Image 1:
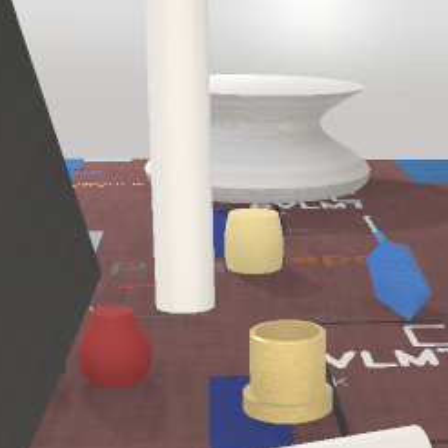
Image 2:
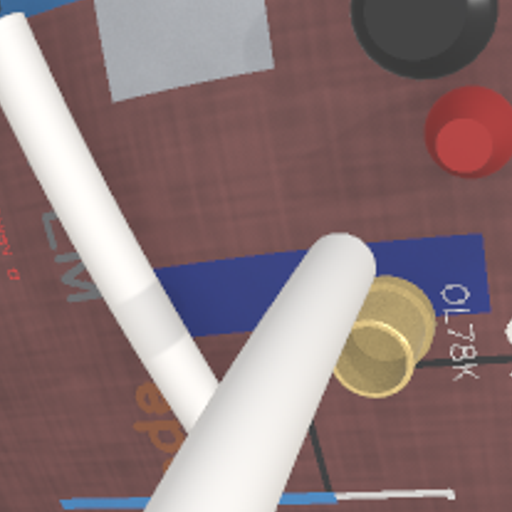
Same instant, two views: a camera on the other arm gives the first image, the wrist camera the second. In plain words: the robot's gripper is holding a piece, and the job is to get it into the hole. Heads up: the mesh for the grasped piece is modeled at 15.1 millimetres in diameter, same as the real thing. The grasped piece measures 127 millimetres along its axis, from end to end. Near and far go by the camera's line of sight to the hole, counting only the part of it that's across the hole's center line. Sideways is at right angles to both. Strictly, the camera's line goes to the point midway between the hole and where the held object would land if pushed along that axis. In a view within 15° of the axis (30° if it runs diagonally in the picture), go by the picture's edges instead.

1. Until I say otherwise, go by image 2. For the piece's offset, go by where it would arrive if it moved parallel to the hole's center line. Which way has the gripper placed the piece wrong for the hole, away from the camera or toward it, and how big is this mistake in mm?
Toward the camera, 21.3 mm.
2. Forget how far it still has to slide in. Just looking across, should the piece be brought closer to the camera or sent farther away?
farther away
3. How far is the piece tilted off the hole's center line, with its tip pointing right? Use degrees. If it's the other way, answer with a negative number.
-2.0
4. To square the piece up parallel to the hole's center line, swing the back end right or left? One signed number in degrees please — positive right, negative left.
-2.0
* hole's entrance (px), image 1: [287, 330]
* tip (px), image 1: [185, 305]
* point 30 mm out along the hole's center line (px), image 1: [286, 221]
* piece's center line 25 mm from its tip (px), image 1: [182, 211]
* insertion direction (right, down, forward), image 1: [-0.03, 0.95, 0.31]
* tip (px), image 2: [340, 266]
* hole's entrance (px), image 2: [370, 360]
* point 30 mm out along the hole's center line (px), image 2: [339, 431]
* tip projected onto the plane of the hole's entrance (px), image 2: [349, 253]
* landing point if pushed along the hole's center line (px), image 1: [186, 333]
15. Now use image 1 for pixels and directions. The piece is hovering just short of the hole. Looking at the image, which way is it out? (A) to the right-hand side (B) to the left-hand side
B
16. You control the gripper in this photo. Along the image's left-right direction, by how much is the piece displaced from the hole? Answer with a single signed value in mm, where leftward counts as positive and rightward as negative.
+26.6 mm
